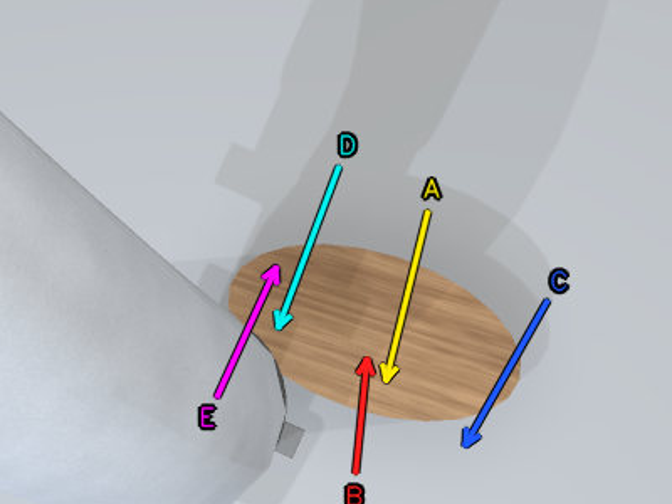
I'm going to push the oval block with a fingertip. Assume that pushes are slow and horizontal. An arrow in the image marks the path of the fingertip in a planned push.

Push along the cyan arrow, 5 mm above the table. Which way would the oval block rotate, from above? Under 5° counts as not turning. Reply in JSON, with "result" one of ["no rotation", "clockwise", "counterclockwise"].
{"result": "counterclockwise"}

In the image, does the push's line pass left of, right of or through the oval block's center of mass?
Left of it

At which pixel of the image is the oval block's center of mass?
(373, 332)

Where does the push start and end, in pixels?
From (338, 167) to (278, 327)
